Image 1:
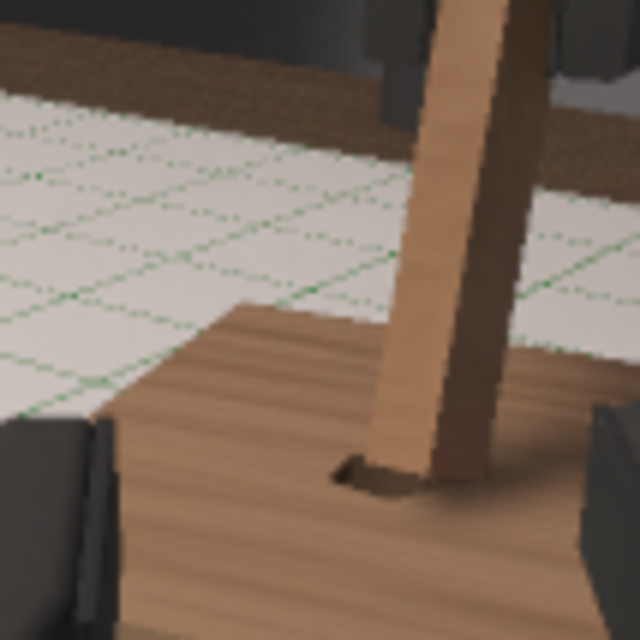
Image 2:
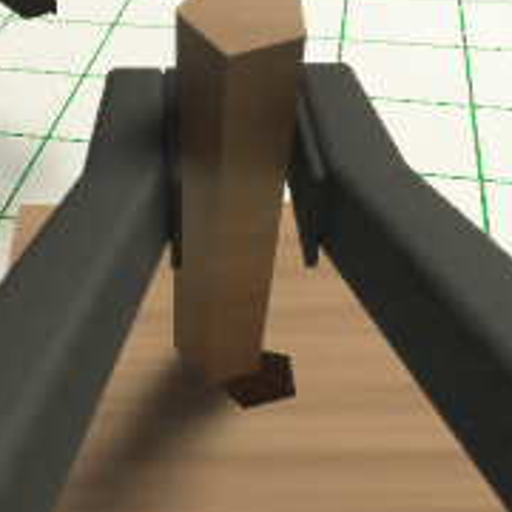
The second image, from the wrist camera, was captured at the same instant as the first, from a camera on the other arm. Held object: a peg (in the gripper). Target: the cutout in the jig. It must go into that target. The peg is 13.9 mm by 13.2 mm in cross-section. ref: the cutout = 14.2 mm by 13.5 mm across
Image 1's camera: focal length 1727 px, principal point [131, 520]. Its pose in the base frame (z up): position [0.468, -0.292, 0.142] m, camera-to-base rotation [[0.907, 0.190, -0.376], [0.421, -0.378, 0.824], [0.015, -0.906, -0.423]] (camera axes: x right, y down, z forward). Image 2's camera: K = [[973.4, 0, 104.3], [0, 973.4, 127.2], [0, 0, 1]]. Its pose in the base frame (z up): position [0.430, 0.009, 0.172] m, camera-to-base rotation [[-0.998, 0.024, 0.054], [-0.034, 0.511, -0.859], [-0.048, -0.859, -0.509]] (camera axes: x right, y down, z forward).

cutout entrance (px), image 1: [386, 475]
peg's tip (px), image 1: [423, 469]
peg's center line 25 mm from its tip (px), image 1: [458, 257]
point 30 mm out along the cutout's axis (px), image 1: [406, 234]
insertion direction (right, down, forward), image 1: [-0.01, 0.91, 0.42]
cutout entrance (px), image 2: [254, 375]
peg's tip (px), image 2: [219, 345]
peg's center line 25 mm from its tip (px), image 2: [225, 258]
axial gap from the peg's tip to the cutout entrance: 3.2 mm
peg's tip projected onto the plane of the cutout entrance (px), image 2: [219, 360]
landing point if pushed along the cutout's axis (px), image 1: [420, 494]
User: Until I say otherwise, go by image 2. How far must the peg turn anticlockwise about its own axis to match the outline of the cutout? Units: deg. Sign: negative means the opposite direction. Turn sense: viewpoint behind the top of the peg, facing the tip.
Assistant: 0
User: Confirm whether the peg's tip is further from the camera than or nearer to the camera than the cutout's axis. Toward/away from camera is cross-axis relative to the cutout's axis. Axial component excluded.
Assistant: further
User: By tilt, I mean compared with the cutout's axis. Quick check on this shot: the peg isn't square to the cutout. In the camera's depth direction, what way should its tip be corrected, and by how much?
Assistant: Toward the camera, 18°
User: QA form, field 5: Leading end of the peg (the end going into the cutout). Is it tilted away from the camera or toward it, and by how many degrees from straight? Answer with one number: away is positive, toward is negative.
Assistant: 18°
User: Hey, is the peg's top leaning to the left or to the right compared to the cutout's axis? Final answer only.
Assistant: right
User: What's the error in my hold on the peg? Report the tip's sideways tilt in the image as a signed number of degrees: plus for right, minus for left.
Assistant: -2°
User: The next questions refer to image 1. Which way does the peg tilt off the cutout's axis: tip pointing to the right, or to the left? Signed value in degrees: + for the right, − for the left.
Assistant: -4
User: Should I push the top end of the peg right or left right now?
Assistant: Left
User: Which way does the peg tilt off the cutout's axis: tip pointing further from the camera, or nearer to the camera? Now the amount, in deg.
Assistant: 18° nearer
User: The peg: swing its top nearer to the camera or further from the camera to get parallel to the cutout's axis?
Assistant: nearer
